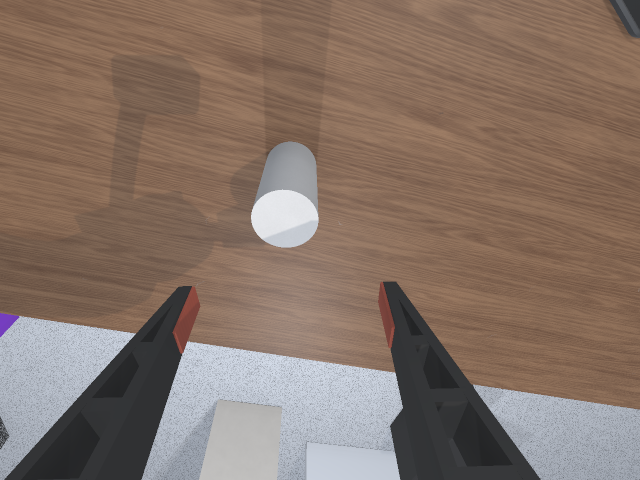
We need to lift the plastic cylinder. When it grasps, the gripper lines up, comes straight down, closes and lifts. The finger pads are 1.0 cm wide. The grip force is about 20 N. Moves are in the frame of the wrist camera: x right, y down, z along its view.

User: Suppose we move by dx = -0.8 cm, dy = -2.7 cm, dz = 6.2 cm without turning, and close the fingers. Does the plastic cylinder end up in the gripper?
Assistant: No.
